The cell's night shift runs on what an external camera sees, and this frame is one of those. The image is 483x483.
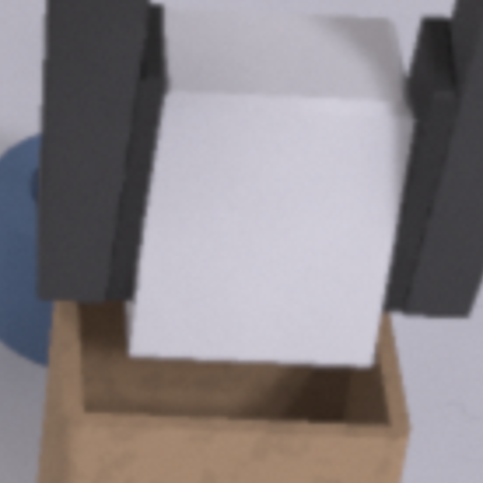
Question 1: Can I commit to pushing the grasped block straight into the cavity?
Yes. It's lined up and straight, so guide it straight in.

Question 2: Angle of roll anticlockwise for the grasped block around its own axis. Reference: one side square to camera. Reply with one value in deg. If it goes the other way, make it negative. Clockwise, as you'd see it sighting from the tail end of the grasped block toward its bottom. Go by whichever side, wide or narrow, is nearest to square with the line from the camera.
9
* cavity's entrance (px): [229, 347]
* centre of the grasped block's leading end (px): [243, 317]
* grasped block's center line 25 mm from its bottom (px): [276, 86]
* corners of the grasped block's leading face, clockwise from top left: [132, 269], [343, 278], [358, 366], [139, 357]
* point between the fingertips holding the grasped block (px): [251, 268]
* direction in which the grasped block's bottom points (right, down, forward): [-0.05, 0.78, 0.62]
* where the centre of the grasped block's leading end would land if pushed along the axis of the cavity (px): [239, 344]
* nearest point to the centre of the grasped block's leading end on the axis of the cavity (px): [233, 319]
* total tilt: 0 degrees
